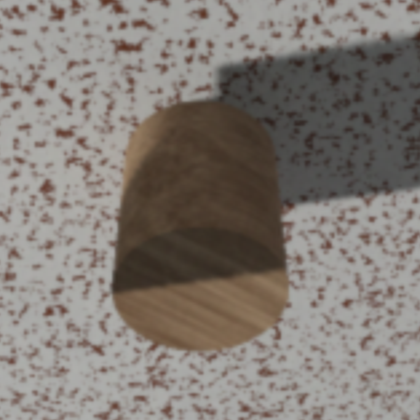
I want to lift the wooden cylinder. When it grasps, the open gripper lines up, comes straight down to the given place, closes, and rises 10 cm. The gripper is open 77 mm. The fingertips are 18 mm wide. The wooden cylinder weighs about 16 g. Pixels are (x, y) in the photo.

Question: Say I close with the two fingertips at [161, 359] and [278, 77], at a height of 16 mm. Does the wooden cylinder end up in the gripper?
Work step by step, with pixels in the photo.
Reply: Way in: clear.
The fingers overlap it by 19 mm from their tips.
Width at the pads: 30 mm
Once gripped, the pads press on it head-on.
Weight: about 16 g
Center of mass: [200, 221], 4 mm horizontally from the middle of where it's gripped
The pads can hold that.
Answer: Yes.
